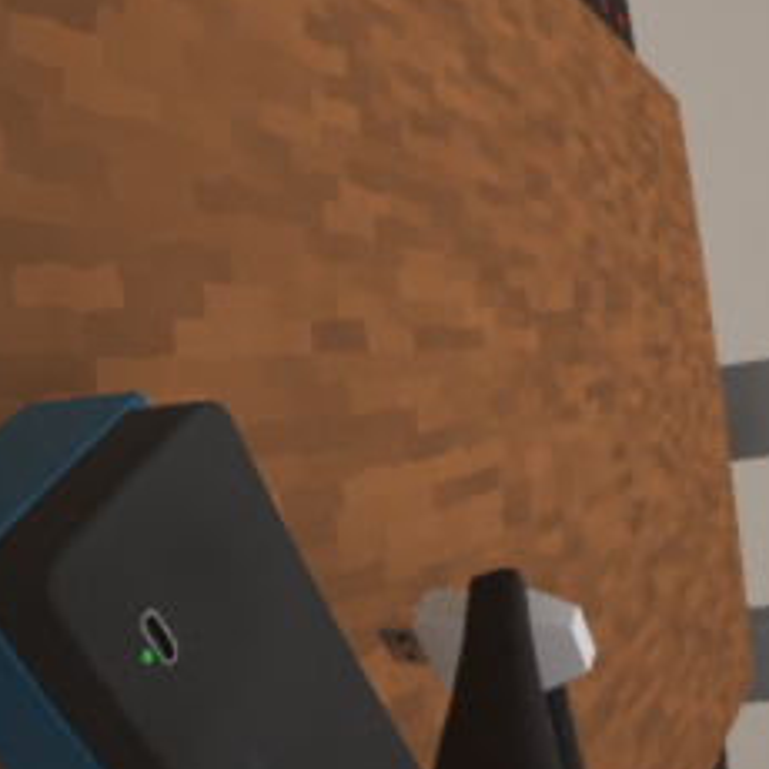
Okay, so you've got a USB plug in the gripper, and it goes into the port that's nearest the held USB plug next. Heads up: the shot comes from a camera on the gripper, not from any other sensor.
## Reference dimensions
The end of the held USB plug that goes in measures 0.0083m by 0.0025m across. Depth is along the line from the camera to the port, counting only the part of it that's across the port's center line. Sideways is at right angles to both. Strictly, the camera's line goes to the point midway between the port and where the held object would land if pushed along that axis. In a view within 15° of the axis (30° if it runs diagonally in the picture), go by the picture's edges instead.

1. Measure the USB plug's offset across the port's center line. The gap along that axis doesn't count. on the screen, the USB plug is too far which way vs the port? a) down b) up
b
